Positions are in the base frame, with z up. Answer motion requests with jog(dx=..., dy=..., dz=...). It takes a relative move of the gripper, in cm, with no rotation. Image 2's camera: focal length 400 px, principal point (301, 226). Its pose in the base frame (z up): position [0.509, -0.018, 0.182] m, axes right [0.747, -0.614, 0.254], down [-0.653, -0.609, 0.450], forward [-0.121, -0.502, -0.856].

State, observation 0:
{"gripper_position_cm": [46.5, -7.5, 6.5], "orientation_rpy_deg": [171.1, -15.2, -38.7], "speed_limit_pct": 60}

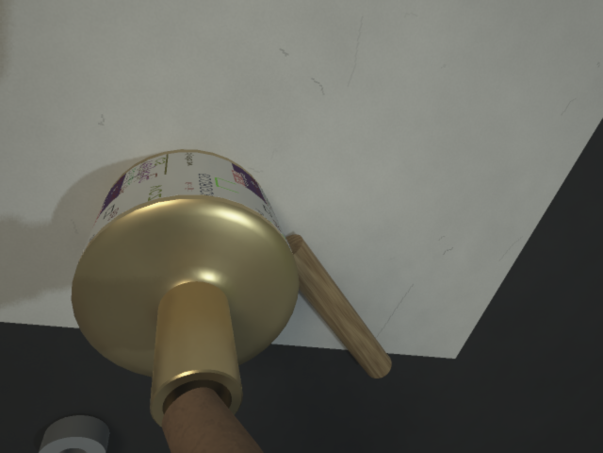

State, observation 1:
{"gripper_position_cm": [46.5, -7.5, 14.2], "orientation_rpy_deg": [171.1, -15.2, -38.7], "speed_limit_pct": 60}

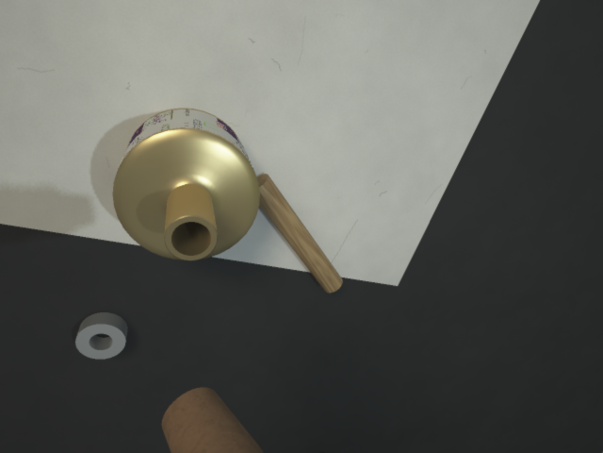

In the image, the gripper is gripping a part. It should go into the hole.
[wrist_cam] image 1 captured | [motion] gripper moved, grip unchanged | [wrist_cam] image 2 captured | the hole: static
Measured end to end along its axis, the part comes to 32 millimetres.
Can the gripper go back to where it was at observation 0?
jog(dx=0.0, dy=0.0, dz=-7.7)
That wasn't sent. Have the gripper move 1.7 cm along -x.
jog(dx=-1.7, dy=0.0, dz=0.0)
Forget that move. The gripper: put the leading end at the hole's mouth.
jog(dx=0.0, dy=-0.2, dz=-8.0)
